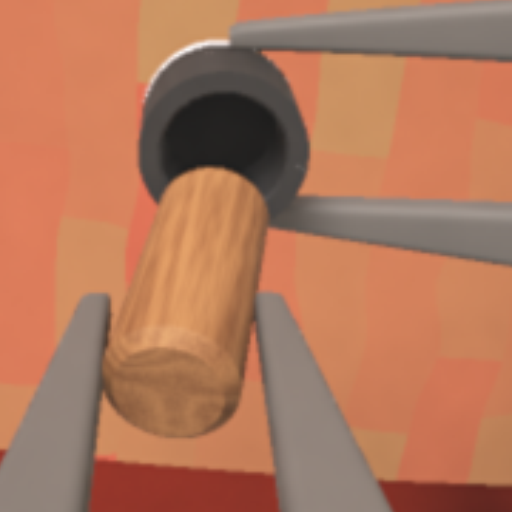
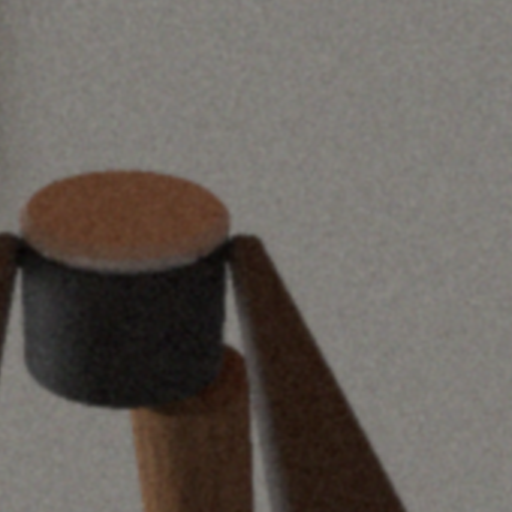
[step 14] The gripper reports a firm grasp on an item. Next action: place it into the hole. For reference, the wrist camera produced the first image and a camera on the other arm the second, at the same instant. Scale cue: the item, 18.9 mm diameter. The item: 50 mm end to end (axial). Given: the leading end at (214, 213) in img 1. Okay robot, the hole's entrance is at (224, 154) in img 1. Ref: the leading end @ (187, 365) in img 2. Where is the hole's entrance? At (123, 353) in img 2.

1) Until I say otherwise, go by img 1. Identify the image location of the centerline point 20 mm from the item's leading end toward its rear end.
(198, 273)
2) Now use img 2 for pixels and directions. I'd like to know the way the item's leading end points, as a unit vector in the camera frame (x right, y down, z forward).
[-0.08, -0.86, -0.51]
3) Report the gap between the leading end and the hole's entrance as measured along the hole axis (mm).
2.9
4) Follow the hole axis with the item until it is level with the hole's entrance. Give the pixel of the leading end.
(187, 349)
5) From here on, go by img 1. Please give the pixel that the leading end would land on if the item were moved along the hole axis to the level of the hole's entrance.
(214, 206)
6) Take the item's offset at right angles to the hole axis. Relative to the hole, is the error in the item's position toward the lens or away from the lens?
Away from the lens
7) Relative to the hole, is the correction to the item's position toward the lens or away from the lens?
Toward the lens
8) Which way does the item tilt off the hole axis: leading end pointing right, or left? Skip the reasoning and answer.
Right
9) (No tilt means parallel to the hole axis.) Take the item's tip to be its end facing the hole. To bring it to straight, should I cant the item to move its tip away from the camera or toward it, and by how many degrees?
Tip away from the camera, 4.8°
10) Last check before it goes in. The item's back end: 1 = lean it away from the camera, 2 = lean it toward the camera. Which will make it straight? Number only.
2
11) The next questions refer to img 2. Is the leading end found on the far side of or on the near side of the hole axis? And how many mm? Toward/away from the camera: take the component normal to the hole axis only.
1.8 mm to the far side
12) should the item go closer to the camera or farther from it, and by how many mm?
closer to the camera, 1.8 mm
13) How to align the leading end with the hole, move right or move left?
Left
